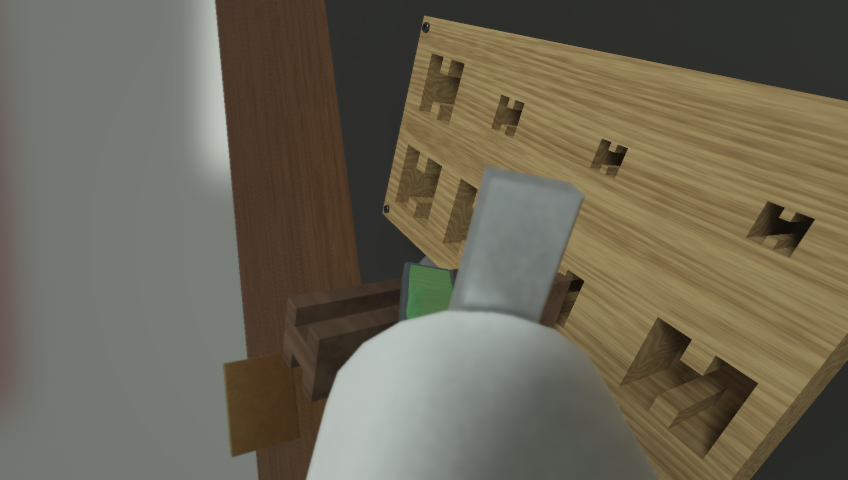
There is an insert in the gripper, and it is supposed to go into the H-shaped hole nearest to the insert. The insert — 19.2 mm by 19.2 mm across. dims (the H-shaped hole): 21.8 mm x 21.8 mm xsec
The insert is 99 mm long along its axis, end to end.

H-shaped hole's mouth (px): (552, 289)
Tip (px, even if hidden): (544, 289)
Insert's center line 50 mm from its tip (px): (446, 312)
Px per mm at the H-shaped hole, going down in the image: 2.5
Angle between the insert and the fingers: 54 degrees
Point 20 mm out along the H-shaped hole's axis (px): (517, 294)
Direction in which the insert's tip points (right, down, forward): [0.80, -0.09, 0.60]
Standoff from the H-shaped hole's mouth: 7.1 mm
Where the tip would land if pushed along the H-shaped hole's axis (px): (556, 287)
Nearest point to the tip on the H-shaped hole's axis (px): (540, 291)

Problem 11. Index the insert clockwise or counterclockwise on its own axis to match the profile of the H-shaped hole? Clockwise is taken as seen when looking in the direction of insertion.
Clockwise

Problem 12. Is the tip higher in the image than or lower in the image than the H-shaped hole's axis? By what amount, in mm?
Higher, 0.7 mm

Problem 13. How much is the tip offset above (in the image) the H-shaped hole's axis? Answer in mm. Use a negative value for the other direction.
0.7

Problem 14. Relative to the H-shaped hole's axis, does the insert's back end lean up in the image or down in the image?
Down

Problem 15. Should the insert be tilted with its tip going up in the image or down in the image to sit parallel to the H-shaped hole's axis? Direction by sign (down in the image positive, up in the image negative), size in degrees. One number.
3

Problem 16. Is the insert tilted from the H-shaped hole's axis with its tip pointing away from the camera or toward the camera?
Away

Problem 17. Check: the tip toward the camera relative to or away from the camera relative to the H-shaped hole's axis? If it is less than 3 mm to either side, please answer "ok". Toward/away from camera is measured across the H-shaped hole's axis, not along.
ok

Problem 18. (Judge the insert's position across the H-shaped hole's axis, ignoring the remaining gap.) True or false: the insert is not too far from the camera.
True
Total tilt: 4 degrees
